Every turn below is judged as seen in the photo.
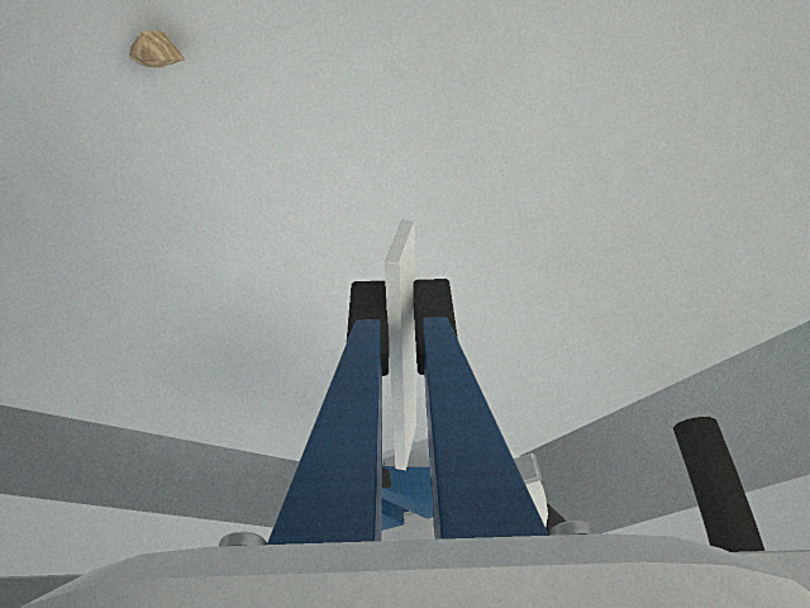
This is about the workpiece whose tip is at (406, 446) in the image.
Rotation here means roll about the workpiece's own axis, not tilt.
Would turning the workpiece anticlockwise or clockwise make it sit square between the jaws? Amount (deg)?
Anticlockwise, 13°

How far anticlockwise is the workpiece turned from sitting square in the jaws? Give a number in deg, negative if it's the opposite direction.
-13
